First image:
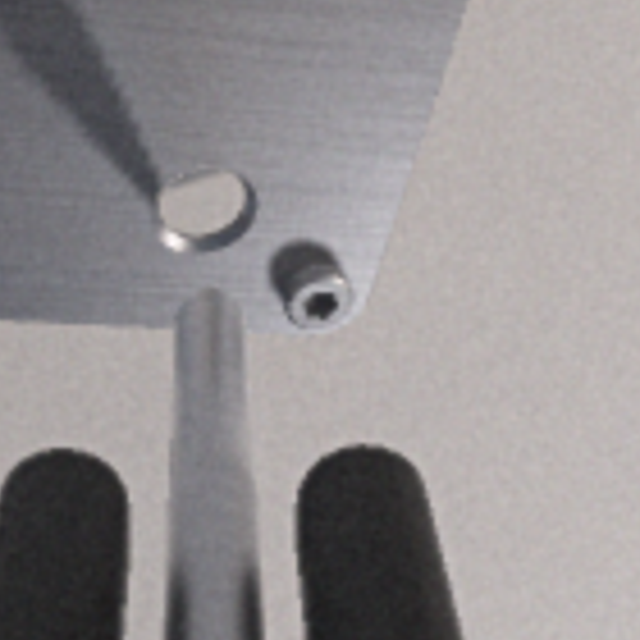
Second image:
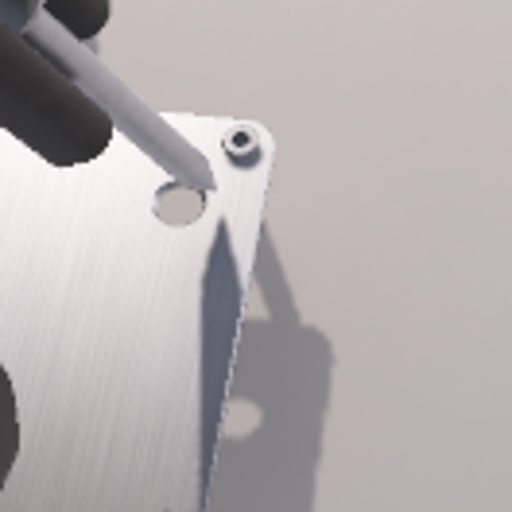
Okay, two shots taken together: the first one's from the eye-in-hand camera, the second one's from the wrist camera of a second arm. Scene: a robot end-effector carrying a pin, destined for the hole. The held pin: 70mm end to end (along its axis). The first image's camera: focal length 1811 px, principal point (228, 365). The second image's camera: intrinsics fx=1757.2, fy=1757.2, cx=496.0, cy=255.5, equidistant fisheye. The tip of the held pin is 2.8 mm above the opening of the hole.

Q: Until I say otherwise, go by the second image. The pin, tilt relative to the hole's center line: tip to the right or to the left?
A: Right
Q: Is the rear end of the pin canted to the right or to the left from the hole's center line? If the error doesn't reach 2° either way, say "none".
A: Left
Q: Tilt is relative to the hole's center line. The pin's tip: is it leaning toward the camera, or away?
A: away
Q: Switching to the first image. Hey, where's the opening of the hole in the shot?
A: (204, 210)
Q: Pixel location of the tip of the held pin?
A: (210, 286)
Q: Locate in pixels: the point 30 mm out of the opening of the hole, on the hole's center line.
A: (273, 454)
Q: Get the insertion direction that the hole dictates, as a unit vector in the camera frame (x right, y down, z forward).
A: [-0.18, -0.66, 0.73]
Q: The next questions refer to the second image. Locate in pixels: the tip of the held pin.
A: (215, 190)
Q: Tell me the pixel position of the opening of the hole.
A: (179, 202)
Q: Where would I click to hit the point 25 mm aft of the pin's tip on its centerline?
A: (149, 131)
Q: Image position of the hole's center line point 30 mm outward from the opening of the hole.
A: (159, 94)
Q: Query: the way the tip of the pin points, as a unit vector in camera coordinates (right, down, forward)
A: [0.26, 0.31, 0.91]
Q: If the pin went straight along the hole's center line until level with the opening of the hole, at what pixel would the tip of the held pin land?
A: (217, 199)
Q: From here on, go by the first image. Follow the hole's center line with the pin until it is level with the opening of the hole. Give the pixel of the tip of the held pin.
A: (204, 266)
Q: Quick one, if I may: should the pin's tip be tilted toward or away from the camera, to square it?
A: Toward
